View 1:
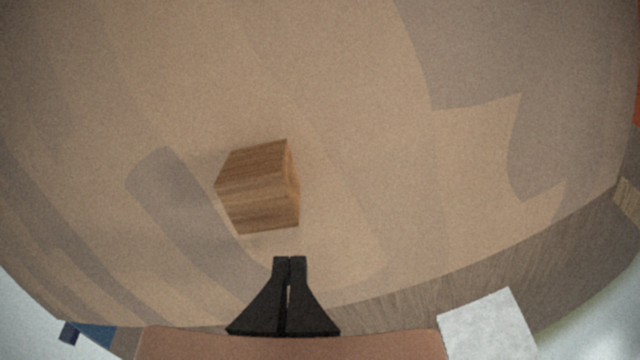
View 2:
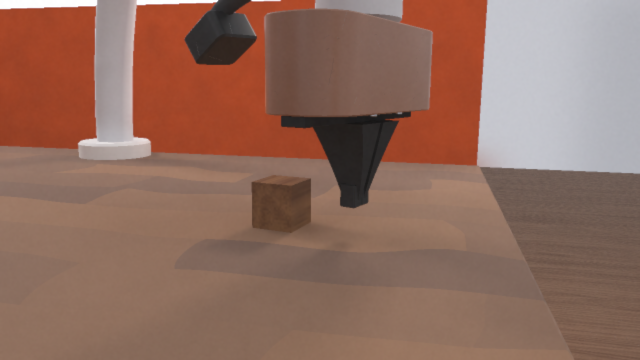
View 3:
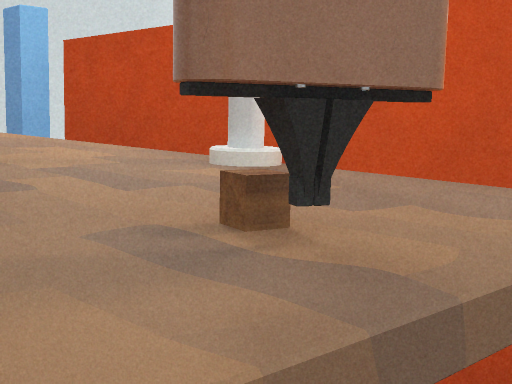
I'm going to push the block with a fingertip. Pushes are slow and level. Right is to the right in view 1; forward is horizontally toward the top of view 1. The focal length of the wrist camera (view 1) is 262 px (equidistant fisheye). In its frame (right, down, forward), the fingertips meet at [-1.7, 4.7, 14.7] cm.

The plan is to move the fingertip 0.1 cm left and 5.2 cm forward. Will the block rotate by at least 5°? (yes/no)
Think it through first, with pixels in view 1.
The push goes from [290, 261] to [280, 188].
In view 1, it goes mostly up.
The center of mass is at [262, 186]. Projected to the push's height, it's at [260, 191].
The push's line passes right of the center of mass.
Pushing up, right of the center of mass, turns it counterclockwise.
Answer: yes

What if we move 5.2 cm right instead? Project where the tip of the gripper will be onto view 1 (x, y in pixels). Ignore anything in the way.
[379, 257]
